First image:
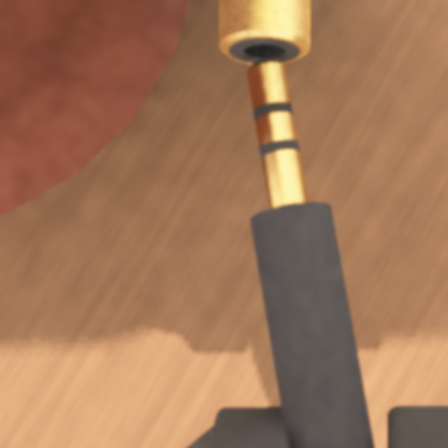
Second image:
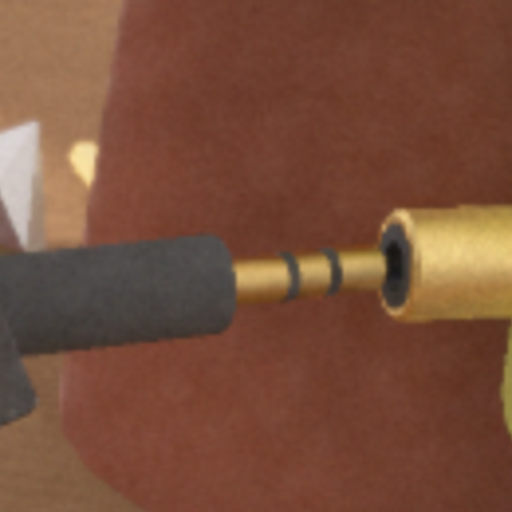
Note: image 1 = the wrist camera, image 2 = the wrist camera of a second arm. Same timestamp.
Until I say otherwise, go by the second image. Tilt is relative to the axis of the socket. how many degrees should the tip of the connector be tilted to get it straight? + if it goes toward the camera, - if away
+9.1°

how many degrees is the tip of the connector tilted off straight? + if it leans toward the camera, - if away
-9.1°

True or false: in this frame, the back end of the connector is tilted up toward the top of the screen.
False

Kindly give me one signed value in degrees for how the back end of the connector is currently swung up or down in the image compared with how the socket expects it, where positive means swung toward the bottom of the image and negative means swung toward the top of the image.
+3.3°
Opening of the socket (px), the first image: [264, 51]
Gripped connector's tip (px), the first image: [264, 64]
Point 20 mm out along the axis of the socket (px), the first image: [263, 268]
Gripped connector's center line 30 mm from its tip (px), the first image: [322, 393]
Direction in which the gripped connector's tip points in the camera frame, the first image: [-0.17, -0.97, 0.19]
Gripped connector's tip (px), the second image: [378, 266]
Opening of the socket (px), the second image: [394, 266]
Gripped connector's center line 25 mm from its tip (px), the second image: [75, 299]
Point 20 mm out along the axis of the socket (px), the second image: [138, 276]
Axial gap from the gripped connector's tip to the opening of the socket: 1.3 mm
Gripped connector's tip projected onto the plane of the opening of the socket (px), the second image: [394, 265]
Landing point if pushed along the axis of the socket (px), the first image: [264, 51]
